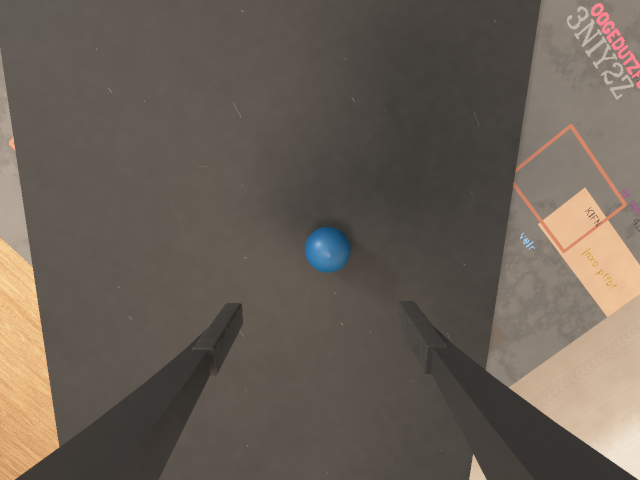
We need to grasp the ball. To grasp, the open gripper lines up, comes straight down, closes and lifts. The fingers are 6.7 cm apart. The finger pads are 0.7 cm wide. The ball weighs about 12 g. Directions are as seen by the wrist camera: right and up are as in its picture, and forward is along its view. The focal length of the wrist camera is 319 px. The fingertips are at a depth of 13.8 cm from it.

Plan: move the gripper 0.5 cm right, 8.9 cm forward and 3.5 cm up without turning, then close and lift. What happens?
It slips out of the fingers as they lift.

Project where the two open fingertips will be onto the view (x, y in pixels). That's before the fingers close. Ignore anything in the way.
[279, 235] and [373, 234]

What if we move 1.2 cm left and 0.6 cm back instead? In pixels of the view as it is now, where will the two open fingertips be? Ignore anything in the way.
[209, 317] and [370, 315]

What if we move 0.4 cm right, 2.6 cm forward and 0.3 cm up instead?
[262, 296] and [392, 295]
